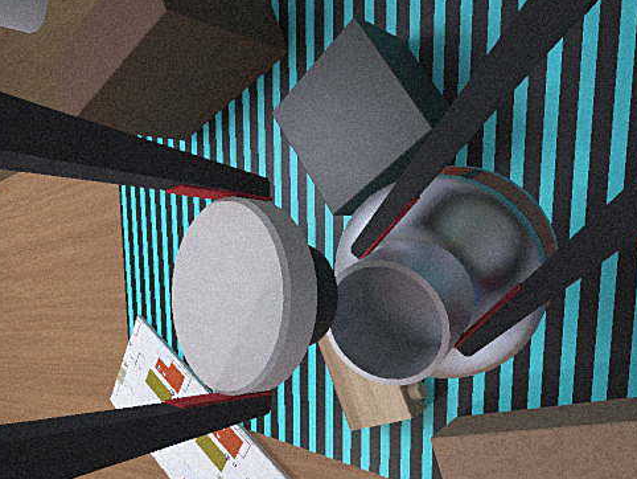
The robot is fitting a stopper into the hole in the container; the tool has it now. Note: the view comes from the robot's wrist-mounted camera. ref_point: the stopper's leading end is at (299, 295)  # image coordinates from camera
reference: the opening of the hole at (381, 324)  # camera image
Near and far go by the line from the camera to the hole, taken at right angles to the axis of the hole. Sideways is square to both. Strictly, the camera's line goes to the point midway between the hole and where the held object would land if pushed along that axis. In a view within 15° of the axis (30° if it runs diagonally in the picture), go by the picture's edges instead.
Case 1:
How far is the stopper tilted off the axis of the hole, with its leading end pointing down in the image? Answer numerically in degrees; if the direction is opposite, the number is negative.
22
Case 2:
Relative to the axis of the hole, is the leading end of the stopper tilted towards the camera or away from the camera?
towards
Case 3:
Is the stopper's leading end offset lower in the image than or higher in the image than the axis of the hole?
higher
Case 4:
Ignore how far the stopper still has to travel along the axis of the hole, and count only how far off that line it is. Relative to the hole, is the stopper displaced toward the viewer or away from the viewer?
Away from the viewer
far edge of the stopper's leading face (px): (271, 320)
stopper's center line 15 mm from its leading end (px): (251, 295)
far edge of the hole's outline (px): (341, 351)
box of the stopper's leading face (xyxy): [267, 244, 337, 346]
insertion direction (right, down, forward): [0.56, -0.30, 0.77]
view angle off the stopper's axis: 46°
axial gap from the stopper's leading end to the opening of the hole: 16.3 mm
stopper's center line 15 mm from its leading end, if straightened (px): (265, 316)
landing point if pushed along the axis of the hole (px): (330, 277)
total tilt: 22°
